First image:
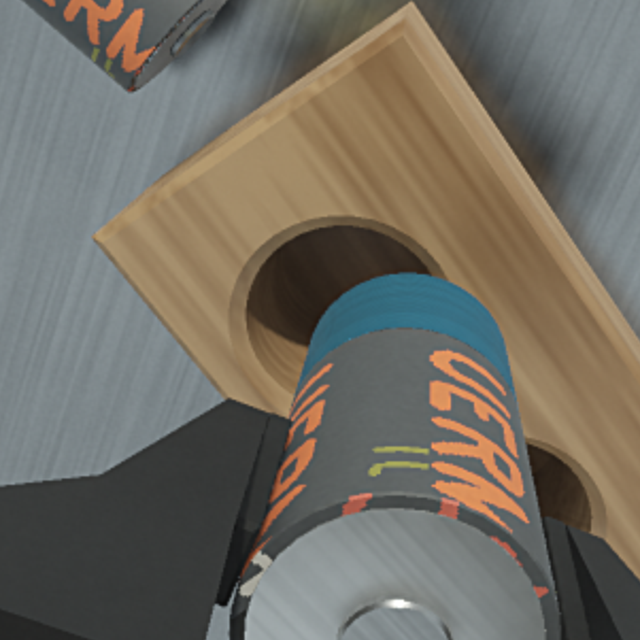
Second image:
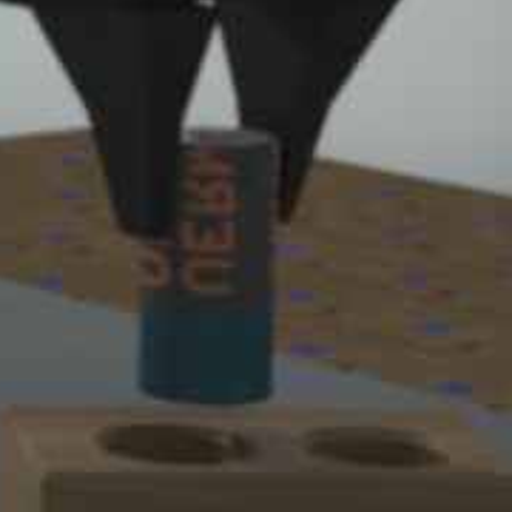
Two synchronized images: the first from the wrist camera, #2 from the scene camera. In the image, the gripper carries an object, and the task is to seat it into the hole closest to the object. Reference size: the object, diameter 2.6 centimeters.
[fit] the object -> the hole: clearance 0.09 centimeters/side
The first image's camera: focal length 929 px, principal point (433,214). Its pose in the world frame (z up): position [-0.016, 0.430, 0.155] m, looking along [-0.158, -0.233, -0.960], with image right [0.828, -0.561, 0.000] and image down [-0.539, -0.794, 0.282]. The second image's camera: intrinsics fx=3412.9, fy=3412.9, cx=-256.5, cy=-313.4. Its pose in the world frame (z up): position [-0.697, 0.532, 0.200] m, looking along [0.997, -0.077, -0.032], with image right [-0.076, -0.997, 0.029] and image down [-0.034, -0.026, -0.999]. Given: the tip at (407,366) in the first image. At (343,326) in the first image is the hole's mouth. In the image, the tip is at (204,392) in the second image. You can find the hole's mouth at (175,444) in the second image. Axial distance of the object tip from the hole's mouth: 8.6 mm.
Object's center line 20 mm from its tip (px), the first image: (404,445)
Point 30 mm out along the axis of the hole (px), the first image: (317,437)
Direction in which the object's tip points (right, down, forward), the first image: [-0.01, -0.27, 0.96]
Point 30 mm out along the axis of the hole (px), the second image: (180,288)
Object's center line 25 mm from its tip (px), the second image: (208,263)
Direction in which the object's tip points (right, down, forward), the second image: [-0.02, 1.00, 0.02]
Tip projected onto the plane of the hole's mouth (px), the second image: (203,436)
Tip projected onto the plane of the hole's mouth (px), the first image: (409,339)
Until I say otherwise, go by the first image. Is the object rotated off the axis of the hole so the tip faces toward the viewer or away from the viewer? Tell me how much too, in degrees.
1° away
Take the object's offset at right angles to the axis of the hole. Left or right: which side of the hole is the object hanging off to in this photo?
right
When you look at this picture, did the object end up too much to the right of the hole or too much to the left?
right
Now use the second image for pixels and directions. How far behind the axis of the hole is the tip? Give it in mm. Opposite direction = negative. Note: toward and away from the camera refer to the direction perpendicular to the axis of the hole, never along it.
7.6
